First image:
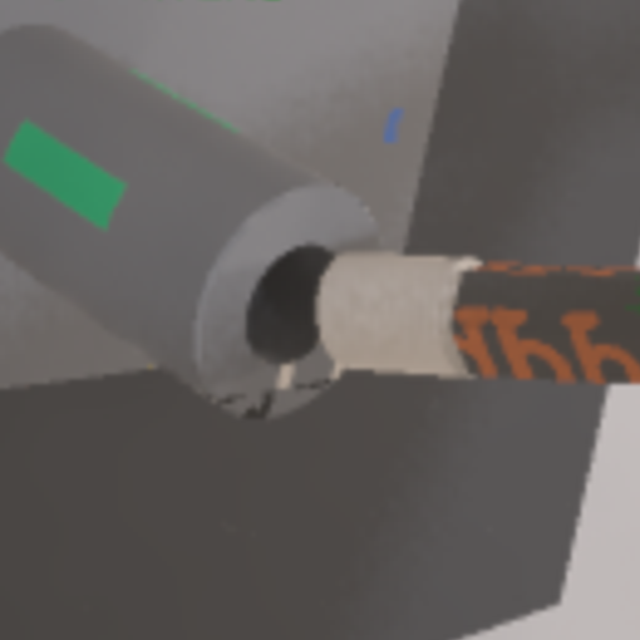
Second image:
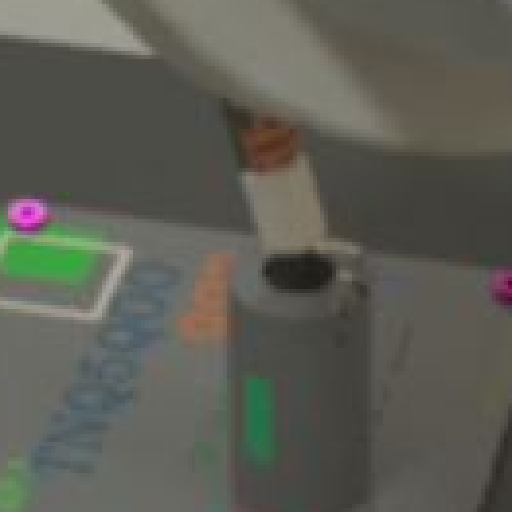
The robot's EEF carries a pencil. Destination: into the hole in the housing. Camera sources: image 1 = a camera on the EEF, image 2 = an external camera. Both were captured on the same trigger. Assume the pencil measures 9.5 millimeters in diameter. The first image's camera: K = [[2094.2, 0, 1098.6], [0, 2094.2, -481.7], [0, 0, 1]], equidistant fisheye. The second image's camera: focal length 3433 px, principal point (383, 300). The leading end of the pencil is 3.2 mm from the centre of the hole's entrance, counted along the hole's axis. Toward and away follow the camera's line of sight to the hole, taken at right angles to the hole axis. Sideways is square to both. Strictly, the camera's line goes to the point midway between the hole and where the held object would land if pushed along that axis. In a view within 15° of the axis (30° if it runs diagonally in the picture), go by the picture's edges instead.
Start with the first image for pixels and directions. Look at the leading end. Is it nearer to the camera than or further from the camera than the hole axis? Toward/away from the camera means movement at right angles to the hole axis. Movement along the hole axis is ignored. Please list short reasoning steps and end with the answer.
The first image: leading end at (340, 309), hole at (294, 305)
The second image: leading end at (297, 244), hole at (299, 271)
Let g be the gap along the axis, d the offset away from the first image's camera, and s the offset downward in the first image
s ≈ -1.6 mm
In the first image it looks 3.3 mm out along the axis: 0.78 g + 0.63 d = 3.3
In the second image it looks -0.3 mm across the axis (right is positive): 0.66 d + 0.75 s = -0.3
Solving: g = 3.1 mm, d = 1.4 mm
Final answer: Further

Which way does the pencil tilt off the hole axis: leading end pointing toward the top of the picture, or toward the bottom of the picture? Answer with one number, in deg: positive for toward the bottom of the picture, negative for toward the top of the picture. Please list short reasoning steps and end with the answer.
Leading end at (340, 309)
20 mm back along its center line: (556, 322)
If it were straight, that would be at (524, 412)
The difference has a component of 94.8 px toward the top of the picture
At about 12.73 px/mm, that's 94.8 / 12.73 = 7.4 mm
Its rear end leans asin(7.4 / 20) = 22° that way, so its leading end points toward the bottom of the picture
Final answer: +22
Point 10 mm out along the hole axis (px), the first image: (381, 356)
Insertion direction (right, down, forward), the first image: [-0.88, -0.19, 0.44]
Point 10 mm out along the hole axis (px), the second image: (299, 214)
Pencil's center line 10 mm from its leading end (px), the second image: (277, 181)
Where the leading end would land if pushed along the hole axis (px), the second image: (297, 262)
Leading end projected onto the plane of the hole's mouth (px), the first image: (313, 294)

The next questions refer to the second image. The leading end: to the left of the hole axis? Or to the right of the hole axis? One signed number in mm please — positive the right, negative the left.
-0.3
